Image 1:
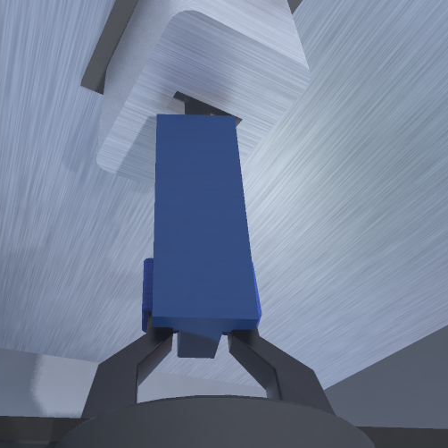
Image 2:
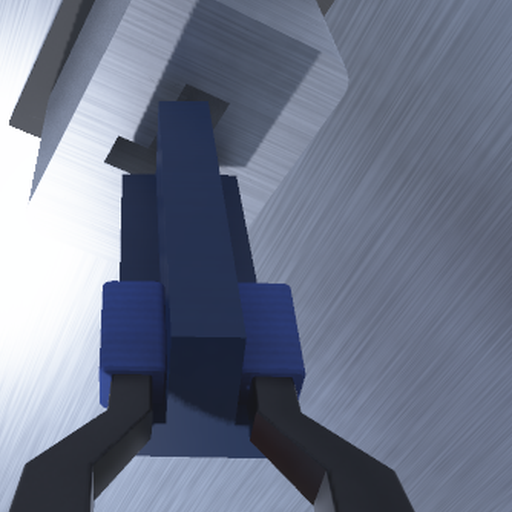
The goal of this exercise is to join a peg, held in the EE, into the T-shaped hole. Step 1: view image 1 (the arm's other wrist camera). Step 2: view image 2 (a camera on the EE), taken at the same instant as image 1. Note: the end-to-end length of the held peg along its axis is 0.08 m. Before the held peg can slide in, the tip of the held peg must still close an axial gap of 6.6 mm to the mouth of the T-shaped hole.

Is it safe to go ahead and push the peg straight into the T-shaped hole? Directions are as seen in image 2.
Not yet. Roll the peg 25.3 degrees clockwise, as seen from its tail end. Then guide it straight in.
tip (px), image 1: (192, 143)
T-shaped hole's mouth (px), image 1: (191, 132)
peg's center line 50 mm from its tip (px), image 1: (196, 252)
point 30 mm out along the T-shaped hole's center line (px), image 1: (194, 188)
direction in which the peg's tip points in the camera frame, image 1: [0.03, -0.82, 0.57]
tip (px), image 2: (180, 154)
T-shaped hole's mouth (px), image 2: (179, 140)
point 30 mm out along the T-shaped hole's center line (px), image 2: (184, 210)
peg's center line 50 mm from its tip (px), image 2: (192, 284)
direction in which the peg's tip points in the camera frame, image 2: [0.03, -0.60, 0.80]
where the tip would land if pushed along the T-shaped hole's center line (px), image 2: (179, 140)
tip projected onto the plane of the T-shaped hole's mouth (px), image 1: (191, 132)

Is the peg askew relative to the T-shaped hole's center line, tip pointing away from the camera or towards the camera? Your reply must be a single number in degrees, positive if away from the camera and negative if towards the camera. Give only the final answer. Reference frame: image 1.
-1.5
